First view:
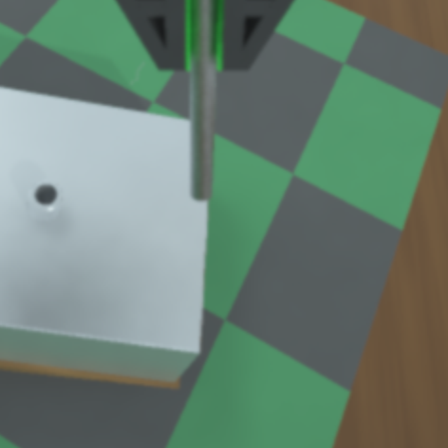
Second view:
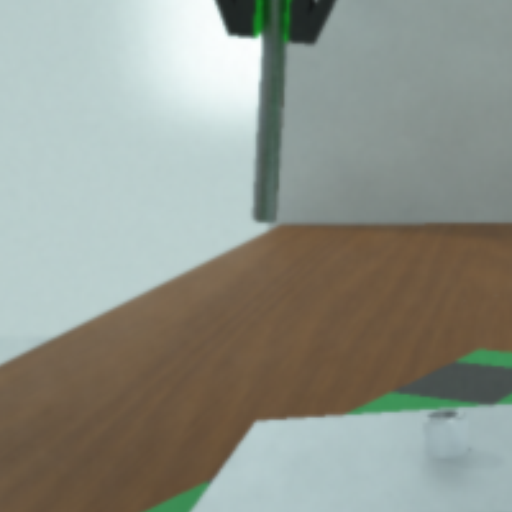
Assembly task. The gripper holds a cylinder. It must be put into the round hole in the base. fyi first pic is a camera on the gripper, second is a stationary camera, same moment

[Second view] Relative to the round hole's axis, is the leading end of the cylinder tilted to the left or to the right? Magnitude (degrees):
left, 11 degrees

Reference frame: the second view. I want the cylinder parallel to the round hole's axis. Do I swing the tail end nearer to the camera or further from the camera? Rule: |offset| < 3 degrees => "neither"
further

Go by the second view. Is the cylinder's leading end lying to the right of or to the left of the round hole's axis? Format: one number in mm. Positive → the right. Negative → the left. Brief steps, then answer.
Leading end at [264, 218], round hole at [443, 414]
Gap along the axis ≈ 39.2 mm
Pushed straight in, it lands at [287, 409]
Its miss has a component of 154.0 px to the left
Scale that way ≈ 5.08 px/mm
Offset = 154.0 / 5.08 = 30.3 mm
So: -30.3

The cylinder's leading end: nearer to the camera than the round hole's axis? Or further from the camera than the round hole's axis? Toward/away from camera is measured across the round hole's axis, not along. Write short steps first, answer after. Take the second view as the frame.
The second view: leading end at [264, 218], round hole at [443, 414]
The first view: leading end at [201, 192], round hole at [46, 194]
Let g be the gap along the axis, d the offset away from the second view's camera, and s the offset to the right in the second view
s ≈ -30.3 mm
In the second view it looks 41.5 mm out along the axis: 0.96 g + 0.27 d + 0.02 s = 41.5
In the first view it looks 3.3 mm out along the axis: 0.41 g - 0.91 d - 0.06 s = 3.3
Solving: g = 39.3 mm, d = 16.1 mm
So: further
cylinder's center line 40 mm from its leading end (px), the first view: [203, 39]
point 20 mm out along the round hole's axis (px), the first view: [51, 158]
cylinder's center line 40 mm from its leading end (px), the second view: [276, 12]
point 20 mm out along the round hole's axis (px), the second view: [433, 311]
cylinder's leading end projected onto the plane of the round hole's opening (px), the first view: [165, 259]
